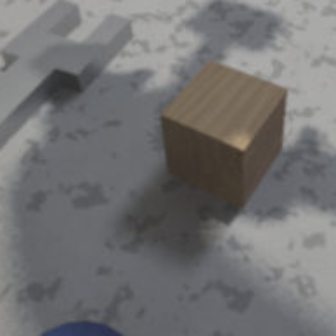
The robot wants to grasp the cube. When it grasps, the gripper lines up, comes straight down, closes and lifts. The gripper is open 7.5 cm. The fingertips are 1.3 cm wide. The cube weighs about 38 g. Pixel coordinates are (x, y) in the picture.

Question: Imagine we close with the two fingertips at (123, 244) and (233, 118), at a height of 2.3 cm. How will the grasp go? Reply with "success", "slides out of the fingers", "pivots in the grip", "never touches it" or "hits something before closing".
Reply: hits something before closing
